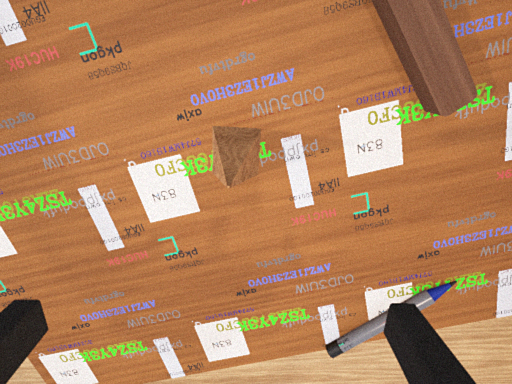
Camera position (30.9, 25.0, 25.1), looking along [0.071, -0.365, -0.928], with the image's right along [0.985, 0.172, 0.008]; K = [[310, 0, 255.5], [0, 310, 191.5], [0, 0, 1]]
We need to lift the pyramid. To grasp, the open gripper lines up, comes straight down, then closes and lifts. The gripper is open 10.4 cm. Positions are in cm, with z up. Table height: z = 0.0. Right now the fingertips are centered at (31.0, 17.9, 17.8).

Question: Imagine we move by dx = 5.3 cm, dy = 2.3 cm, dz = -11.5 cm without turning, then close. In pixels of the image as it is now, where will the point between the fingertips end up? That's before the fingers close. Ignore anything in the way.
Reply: (324, 165)

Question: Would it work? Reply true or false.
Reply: false

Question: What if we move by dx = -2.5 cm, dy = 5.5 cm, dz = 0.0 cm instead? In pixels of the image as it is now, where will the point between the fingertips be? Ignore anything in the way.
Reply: (138, 122)

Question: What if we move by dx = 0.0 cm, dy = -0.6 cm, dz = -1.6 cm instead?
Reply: (219, 295)

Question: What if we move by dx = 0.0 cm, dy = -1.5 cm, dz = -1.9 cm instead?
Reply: (217, 310)

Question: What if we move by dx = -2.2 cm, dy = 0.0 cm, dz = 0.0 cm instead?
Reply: (142, 307)

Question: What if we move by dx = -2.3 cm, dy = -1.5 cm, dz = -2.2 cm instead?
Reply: (159, 296)

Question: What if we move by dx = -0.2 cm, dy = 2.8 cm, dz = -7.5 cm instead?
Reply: (236, 160)

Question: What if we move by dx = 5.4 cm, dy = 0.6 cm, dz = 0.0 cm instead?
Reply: (392, 324)
